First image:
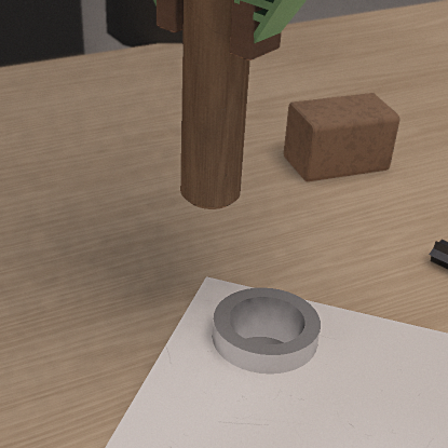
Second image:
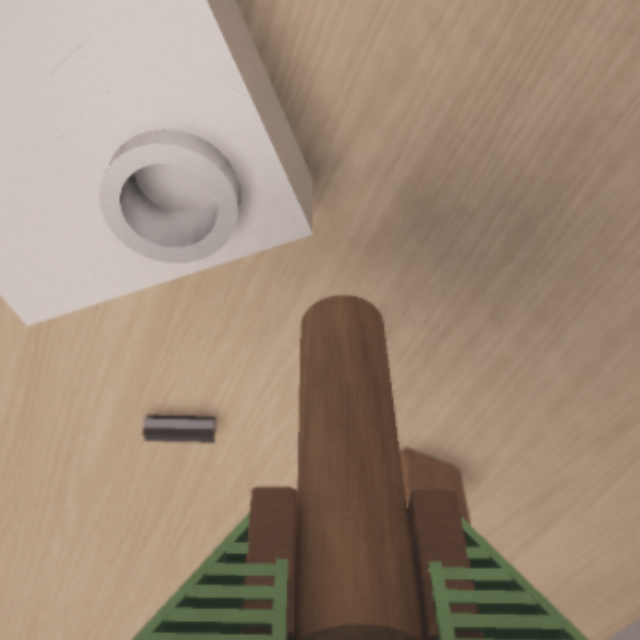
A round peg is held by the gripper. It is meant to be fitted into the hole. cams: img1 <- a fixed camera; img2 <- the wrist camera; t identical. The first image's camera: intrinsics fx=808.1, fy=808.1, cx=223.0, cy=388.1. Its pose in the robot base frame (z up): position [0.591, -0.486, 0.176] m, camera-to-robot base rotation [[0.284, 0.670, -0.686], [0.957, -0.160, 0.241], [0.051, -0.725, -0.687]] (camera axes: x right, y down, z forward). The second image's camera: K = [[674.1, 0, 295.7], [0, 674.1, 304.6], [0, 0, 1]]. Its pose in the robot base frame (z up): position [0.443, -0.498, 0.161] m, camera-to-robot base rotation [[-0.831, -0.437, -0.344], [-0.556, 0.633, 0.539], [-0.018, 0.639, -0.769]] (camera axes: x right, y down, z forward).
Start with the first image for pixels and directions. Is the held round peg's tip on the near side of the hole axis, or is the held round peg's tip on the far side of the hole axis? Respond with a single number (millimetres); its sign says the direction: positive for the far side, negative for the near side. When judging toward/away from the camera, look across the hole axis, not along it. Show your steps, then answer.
The first image: leading end at [210, 196], hole at [267, 319]
The second image: leading end at [341, 321], hole at [168, 207]
Let g be the gap along the axis, d the offset away from the first image's camera, and s the offset to the right in the first image
s ≈ -19.5 mm
In the first image it looks 35.4 mm out along the axis: 0.79 g + 0.62 d + 0.03 s = 35.4
In the second image it looks 42.9 mm across the axis (right is positive): 0.84 d - 0.54 s = 42.9
Solving: g = 15.3 mm, d = 38.5 mm
=> 38.5

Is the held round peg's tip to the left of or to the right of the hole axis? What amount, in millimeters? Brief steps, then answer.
Leading end at [210, 196], hole at [267, 319]
Gap along the axis ≈ 15.6 mm
Pushed straight in, it lands at [208, 240]
Its miss has a component of 64.5 px left
Scale that way ≈ 3.31 px/mm
Offset = 64.5 / 3.31 = 19.5 mm
=> left, 19.5 mm
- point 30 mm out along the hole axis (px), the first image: [277, 229]
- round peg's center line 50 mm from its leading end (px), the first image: [217, 28]
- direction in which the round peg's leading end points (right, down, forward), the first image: [-0.05, 0.73, 0.69]
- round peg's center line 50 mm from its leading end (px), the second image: [352, 522]
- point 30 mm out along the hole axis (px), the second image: [142, 292]
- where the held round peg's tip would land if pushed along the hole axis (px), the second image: [339, 278]
